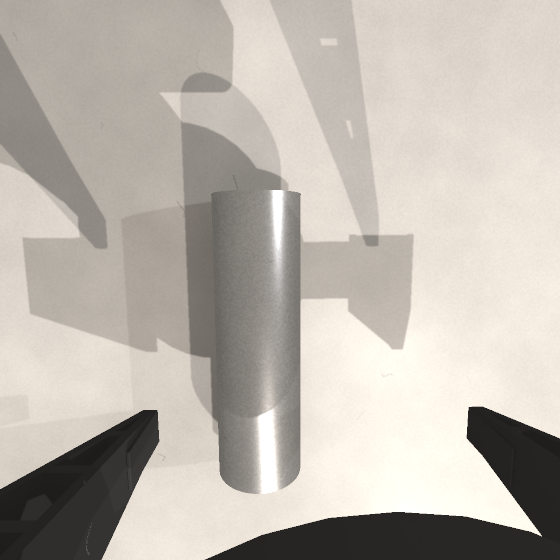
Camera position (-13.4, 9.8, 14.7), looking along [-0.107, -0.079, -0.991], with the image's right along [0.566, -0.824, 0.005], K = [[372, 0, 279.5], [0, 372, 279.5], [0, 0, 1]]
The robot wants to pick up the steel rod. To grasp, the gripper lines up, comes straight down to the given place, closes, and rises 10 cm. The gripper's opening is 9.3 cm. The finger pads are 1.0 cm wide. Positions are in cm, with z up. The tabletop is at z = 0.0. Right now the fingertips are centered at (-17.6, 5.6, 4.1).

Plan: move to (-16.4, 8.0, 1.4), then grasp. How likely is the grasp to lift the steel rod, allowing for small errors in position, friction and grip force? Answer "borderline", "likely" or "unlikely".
likely

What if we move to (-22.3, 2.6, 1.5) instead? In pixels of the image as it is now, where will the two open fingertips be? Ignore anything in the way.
(181, 523) and (419, 521)

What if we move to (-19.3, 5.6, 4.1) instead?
(128, 470) and (431, 466)

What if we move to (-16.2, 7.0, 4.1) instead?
(144, 365) and (460, 362)

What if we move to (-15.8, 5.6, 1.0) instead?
(210, 345) and (454, 343)

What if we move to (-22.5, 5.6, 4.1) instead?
(76, 546) and (371, 542)
